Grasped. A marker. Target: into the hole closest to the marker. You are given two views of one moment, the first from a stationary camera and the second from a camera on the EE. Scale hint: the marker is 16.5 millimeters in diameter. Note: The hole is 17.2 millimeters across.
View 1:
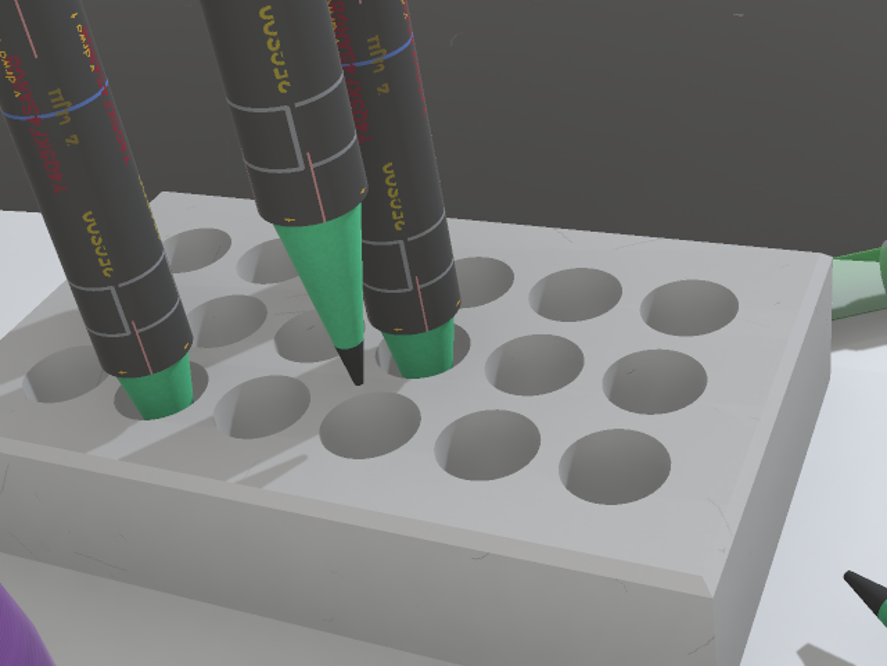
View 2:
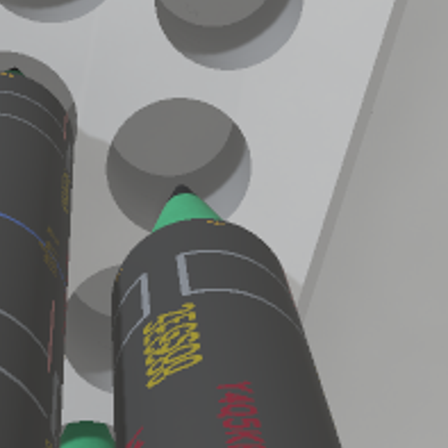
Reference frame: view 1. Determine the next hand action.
It's lined up and straight, so push it straight in.
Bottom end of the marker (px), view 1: (359, 382)
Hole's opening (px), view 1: (370, 424)
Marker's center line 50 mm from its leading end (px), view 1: (289, 102)
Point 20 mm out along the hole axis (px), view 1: (345, 327)
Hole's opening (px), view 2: (178, 168)
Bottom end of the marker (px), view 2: (181, 191)
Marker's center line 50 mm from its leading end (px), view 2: (212, 369)
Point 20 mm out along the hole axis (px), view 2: (188, 221)
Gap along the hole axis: 0.0088 m
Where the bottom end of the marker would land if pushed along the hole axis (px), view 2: (177, 169)
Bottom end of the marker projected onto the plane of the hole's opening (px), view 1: (369, 423)
